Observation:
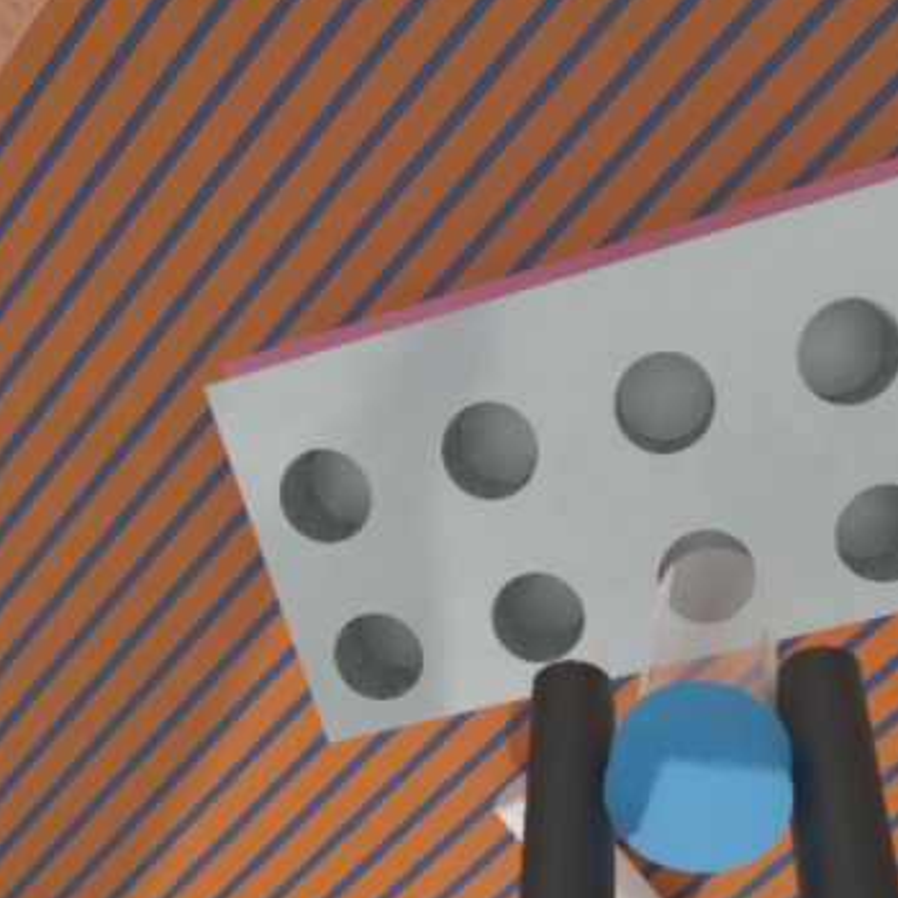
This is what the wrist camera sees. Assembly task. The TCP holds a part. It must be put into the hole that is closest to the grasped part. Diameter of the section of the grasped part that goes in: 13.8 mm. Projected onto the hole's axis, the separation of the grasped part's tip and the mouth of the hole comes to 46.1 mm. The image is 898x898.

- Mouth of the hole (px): [706, 577]
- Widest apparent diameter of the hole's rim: 98 px
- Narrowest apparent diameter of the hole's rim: 94 px
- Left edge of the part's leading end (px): [664, 594]
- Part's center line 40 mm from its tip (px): [697, 791]
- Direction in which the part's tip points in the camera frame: [0.19, -0.48, 0.86]
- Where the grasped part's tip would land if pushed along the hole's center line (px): [705, 522]
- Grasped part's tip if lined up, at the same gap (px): [718, 667]
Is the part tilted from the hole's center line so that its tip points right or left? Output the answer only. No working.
Right
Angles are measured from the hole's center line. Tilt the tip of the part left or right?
Left
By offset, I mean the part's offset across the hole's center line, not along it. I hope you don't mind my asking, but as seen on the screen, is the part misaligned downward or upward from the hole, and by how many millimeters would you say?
Upward, 9 mm
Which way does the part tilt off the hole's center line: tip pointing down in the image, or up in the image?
Up
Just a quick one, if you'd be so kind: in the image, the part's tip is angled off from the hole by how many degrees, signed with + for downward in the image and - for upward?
-11°
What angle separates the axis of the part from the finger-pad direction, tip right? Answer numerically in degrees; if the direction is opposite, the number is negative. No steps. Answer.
5
